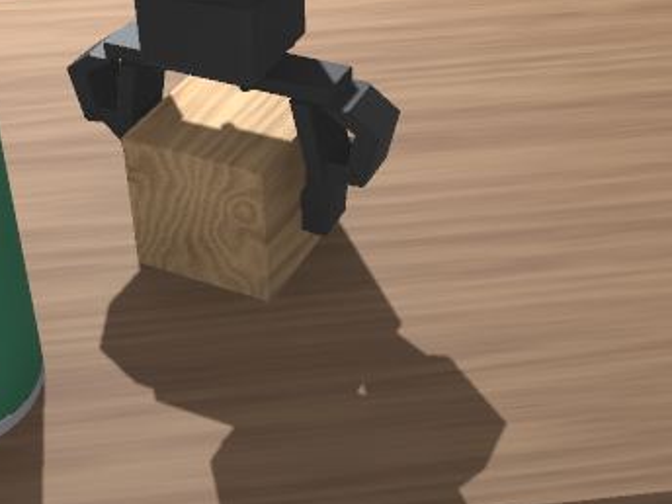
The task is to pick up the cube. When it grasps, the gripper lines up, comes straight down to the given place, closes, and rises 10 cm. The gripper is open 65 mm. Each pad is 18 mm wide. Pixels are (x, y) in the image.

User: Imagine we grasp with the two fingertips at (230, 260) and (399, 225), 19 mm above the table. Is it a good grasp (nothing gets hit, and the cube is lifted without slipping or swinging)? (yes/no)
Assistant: no
